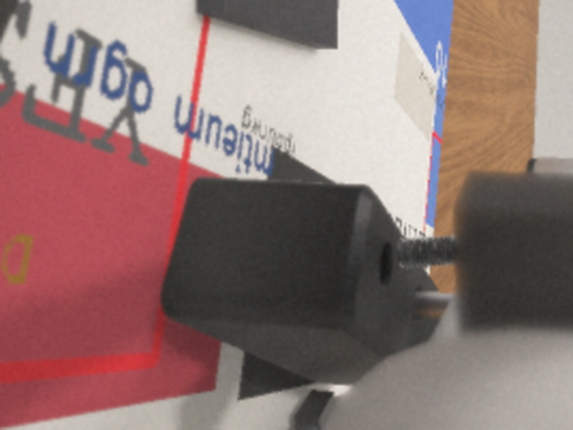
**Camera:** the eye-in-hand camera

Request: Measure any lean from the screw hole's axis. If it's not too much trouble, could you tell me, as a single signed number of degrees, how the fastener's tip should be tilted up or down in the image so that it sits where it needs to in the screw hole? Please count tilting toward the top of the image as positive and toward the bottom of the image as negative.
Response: +6.8°

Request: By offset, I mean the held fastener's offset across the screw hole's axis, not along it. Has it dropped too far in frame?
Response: No

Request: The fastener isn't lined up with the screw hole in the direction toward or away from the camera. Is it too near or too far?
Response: Too far

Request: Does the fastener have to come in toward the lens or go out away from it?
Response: in
